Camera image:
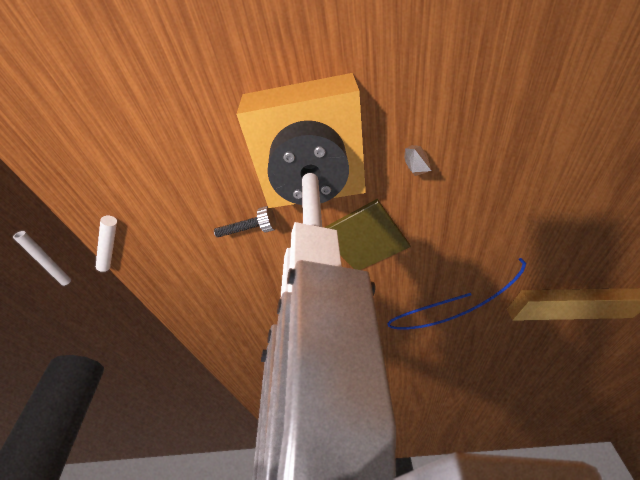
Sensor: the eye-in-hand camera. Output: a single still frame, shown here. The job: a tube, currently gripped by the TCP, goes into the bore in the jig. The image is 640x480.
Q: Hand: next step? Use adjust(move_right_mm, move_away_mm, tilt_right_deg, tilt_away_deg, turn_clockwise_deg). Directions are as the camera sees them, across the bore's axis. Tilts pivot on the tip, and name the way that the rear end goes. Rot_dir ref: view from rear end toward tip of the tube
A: adjust(0.4, 0.3, 0, 0, 0)
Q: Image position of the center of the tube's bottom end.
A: (310, 180)
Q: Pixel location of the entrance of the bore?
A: (310, 173)
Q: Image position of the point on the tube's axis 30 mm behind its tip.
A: (312, 217)
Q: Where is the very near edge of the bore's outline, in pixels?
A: (309, 164)
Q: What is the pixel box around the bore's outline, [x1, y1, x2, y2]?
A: [300, 164, 320, 181]
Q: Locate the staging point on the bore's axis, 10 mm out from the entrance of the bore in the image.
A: (311, 184)
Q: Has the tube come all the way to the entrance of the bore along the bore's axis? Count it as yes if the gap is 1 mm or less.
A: No
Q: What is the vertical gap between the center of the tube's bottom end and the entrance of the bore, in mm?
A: 7 mm
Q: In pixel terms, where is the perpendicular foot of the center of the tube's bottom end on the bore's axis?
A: (310, 180)
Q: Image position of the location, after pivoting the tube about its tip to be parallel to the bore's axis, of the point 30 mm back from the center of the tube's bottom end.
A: (312, 217)
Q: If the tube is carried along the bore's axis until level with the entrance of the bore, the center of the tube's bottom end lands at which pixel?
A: (309, 173)
